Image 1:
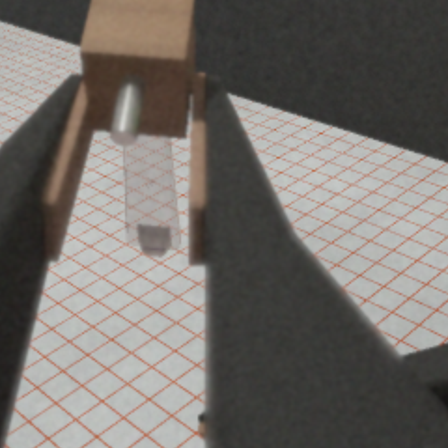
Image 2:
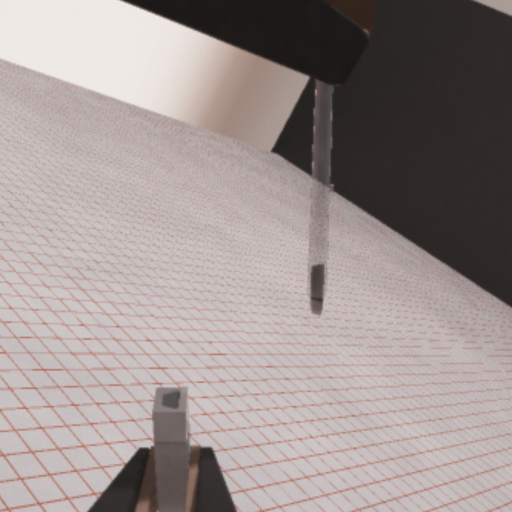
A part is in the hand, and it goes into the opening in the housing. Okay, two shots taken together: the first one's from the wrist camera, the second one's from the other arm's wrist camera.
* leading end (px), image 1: (154, 252)
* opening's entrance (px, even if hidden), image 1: (235, 419)
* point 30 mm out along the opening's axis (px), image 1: (220, 343)
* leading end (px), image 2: (316, 310)
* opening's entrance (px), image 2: (170, 399)
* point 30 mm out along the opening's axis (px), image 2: (162, 232)
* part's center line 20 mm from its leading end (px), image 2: (320, 204)
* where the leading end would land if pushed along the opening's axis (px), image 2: (314, 367)
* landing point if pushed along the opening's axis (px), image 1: (162, 282)
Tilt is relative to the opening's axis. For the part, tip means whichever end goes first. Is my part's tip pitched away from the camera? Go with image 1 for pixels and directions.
Yes.
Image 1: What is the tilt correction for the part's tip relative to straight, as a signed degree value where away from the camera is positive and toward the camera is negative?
-2°
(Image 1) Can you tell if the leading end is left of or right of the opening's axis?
left
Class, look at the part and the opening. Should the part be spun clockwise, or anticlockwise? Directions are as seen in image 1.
anticlockwise
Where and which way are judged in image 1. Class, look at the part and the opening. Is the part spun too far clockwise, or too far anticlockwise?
clockwise
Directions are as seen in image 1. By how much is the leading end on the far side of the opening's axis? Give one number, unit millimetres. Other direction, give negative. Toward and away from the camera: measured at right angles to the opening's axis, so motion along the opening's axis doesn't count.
28.7
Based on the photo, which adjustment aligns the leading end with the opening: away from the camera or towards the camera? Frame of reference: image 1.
towards
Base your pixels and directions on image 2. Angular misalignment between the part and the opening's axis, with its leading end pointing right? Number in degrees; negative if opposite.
1
